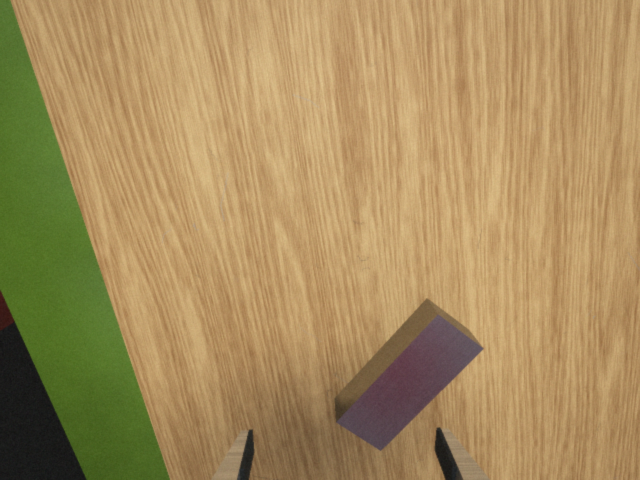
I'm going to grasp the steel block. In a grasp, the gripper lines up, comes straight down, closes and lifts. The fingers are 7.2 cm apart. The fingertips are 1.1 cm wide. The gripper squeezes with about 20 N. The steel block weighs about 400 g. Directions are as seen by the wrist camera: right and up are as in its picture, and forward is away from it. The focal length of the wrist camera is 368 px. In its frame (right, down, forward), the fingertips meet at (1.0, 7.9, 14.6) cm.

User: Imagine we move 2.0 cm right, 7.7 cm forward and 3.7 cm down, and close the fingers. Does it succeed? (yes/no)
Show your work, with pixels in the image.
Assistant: Open fingertips: (309, 432) and (427, 431)
Their height above the table: 0.3 cm
Way in: clear.
The fingers overlap it by 1.6 cm from their tips.
They meet a corner or a slope.
That's too steep for friction to hold.
Answer: no

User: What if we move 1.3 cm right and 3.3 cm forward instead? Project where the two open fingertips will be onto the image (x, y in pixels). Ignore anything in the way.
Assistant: (292, 403) and (440, 401)

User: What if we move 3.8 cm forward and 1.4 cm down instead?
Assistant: (267, 427) and (411, 425)
